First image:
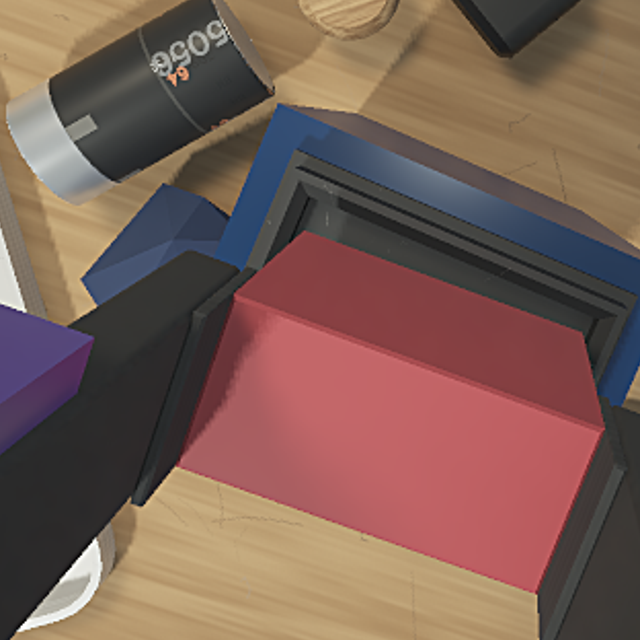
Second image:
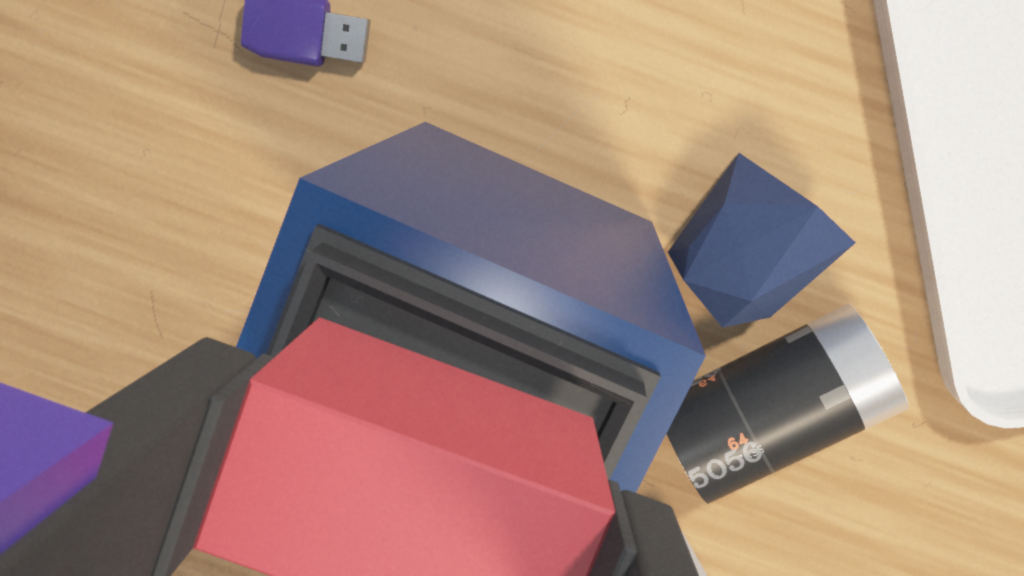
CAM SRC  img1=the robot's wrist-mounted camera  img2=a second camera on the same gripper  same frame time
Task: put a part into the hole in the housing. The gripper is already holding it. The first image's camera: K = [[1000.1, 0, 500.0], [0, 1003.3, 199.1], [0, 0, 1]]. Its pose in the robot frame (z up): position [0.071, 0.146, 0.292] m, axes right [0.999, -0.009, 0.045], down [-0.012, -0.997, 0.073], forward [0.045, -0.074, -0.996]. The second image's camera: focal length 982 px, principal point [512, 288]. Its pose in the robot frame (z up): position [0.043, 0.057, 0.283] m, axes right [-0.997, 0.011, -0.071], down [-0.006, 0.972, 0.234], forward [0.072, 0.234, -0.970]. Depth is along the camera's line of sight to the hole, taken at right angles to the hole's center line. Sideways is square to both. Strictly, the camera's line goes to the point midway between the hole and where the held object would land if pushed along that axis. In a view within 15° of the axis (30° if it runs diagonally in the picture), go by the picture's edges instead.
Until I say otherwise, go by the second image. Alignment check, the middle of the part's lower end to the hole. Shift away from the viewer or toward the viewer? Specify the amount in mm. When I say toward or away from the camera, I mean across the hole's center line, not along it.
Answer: 0 mm
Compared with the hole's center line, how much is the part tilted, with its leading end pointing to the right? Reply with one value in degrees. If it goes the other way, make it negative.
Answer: -1.4
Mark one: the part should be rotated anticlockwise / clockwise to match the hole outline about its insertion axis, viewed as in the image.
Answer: clockwise
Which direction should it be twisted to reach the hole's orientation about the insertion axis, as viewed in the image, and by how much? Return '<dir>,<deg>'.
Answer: clockwise,3.0
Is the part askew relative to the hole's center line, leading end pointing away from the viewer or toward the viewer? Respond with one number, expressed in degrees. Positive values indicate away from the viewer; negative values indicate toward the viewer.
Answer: 5.6
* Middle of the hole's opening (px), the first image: [420, 339]
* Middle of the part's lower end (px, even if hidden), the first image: [420, 346]
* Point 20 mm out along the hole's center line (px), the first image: [415, 371]
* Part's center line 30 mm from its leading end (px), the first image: [397, 420]
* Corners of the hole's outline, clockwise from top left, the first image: [306, 196], [601, 322], [531, 478], [238, 357]
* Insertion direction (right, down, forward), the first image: [-0.05, -0.07, 1.00]
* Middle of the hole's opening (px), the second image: [438, 418]
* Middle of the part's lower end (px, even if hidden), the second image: [433, 431]
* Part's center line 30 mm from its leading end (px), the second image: [410, 503]
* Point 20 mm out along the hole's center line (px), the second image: [417, 470]
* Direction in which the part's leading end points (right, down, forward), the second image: [0.01, -0.15, 0.99]
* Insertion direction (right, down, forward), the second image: [0.07, -0.23, 0.97]
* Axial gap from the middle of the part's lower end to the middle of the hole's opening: 5 mm
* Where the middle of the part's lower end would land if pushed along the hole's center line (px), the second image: [437, 419]
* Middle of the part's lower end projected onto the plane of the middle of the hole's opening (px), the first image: [421, 339]
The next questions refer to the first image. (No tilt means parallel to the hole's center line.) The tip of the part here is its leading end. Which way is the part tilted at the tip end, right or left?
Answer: Right
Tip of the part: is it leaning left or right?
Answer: Right.
